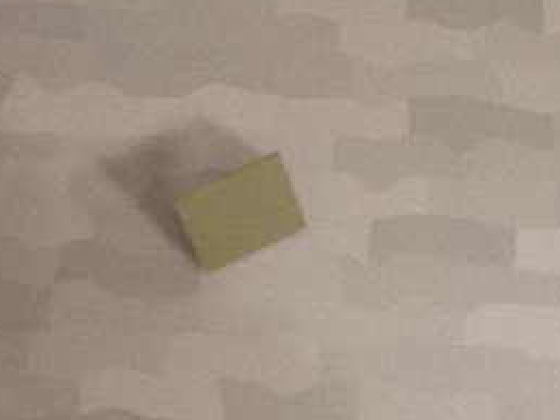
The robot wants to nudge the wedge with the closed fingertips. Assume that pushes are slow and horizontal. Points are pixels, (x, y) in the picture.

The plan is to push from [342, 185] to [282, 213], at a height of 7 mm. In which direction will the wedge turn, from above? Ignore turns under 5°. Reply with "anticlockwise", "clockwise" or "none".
clockwise
